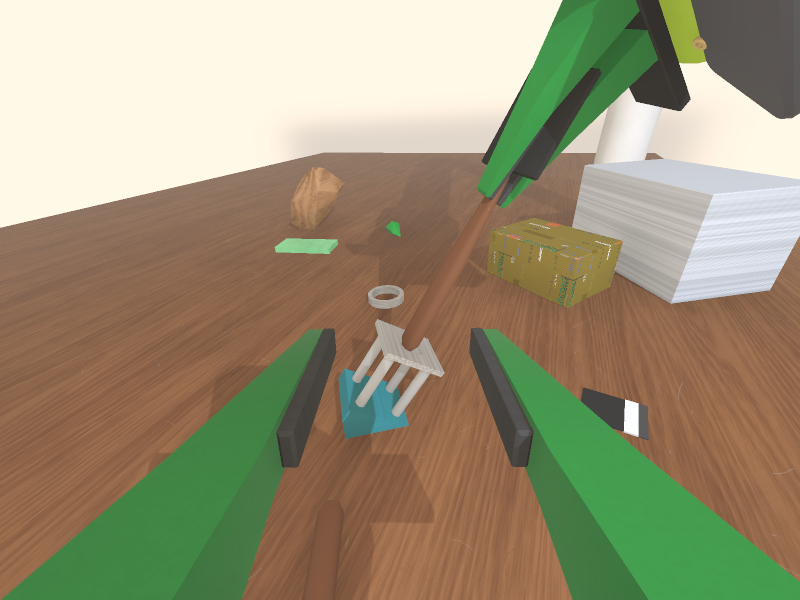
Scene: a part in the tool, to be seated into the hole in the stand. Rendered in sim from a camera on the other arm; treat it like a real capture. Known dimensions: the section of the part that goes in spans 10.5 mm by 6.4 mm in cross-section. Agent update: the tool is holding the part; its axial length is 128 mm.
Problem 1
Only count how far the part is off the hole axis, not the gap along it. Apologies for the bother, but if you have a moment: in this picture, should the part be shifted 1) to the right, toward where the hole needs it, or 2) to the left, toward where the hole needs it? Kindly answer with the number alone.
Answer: 1
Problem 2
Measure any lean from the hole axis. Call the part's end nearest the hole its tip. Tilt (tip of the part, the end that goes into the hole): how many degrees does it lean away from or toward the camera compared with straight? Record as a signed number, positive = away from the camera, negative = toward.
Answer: -2°
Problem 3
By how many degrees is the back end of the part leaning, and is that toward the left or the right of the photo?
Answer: 4°, toward the left.
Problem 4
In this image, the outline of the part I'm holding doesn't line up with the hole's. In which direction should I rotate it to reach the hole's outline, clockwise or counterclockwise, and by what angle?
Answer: Clockwise, 17°.
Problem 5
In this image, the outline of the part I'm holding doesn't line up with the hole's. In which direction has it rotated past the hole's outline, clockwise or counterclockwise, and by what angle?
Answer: Counterclockwise, 17°.
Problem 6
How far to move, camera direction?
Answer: 6.4 mm away from the camera.
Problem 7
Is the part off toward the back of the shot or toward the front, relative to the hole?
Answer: Toward the front
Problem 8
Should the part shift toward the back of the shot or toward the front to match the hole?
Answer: Toward the back
